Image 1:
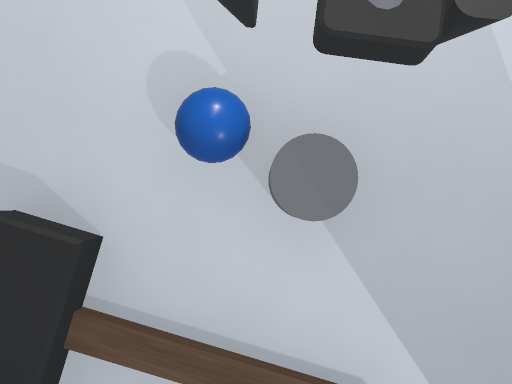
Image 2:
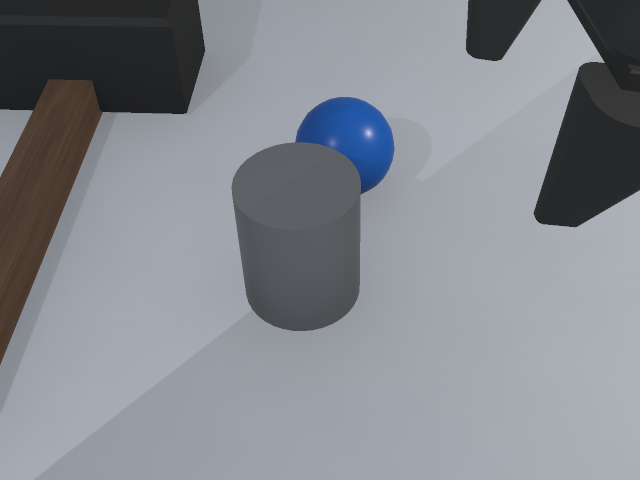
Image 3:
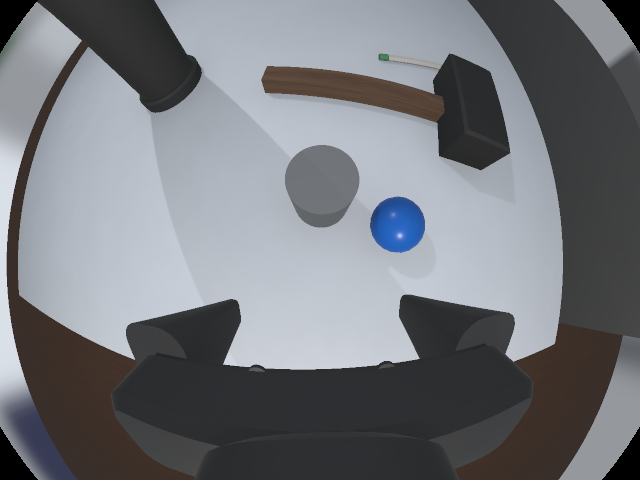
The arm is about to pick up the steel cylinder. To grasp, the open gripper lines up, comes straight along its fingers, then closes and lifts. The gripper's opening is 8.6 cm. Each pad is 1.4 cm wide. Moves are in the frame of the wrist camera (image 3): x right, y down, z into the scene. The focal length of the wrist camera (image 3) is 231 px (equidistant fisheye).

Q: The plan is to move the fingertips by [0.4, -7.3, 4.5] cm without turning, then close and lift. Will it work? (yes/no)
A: yes

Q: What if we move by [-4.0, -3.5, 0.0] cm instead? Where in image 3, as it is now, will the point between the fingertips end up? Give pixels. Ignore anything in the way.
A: [242, 244]

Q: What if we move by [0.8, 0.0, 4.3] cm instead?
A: [331, 293]
